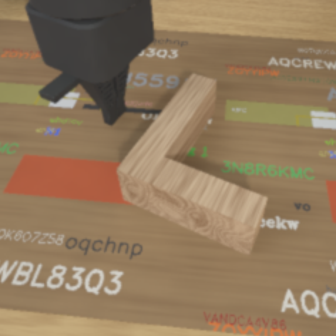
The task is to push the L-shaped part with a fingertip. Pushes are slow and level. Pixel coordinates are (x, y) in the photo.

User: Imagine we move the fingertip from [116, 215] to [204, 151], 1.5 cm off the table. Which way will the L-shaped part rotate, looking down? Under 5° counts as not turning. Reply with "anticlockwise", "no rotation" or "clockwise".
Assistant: no rotation
